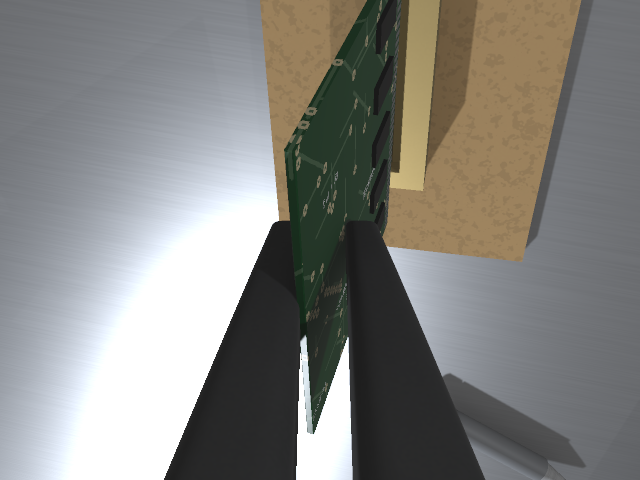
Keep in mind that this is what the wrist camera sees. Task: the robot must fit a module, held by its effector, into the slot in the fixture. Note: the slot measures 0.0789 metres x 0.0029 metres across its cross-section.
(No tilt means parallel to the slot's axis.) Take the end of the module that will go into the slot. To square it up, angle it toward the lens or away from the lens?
Away from the lens
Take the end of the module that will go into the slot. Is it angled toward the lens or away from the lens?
Toward the lens
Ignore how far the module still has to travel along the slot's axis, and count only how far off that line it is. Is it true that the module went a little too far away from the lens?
No
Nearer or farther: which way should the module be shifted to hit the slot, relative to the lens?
Farther
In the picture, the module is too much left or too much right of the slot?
Too much right
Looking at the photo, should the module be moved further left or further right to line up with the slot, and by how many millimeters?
Further left, 1 mm
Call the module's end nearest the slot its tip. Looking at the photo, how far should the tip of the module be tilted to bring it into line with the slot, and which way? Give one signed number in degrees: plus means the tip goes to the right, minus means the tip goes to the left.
-5°
